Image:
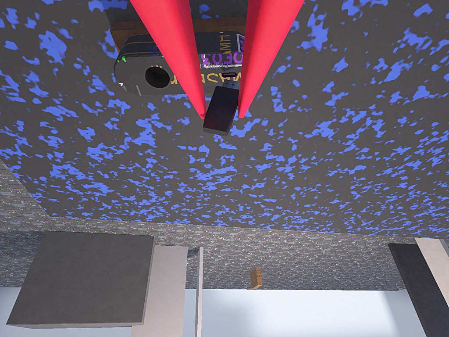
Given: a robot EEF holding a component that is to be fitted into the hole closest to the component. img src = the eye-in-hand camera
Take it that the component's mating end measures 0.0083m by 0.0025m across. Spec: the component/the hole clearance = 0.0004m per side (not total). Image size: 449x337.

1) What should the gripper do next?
Tilt the component's rear end 17° right and 12° towards the camera, pivoting on its tip. Move the component 1 mm left and 1 mm towards the camera. Then guide it straight in.
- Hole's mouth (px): (229, 74)
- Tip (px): (231, 81)
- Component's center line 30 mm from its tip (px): (217, 123)
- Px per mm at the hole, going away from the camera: 1.5
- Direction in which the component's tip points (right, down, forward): [0.26, -0.89, 0.38]
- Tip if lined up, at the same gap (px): (229, 79)
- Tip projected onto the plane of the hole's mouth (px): (231, 76)
